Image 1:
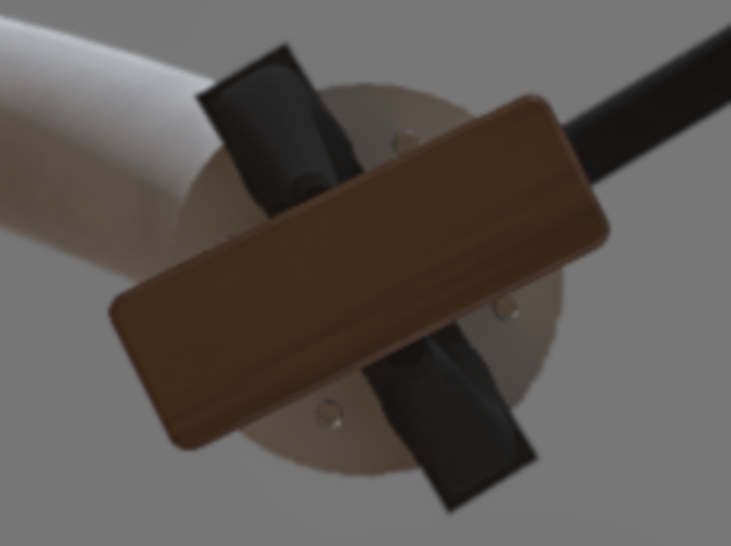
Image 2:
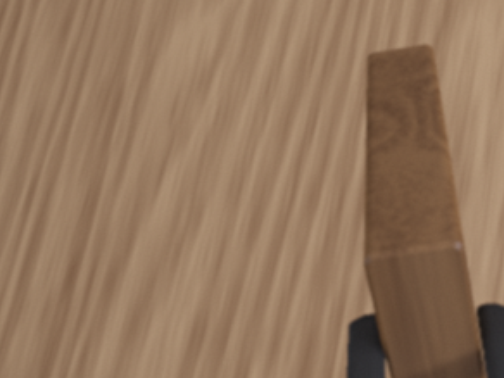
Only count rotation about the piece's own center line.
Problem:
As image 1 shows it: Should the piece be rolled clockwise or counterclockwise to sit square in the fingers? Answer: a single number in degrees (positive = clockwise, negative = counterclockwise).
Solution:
-5
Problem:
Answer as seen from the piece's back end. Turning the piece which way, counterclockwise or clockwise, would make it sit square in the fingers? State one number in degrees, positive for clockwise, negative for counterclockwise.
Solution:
5
